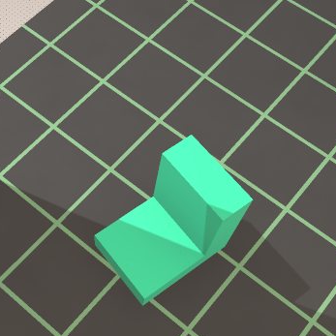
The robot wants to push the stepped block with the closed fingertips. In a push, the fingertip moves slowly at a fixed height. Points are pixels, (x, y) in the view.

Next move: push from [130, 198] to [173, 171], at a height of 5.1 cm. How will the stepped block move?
It slides, and turns clockwise by about 30° (seen from above).
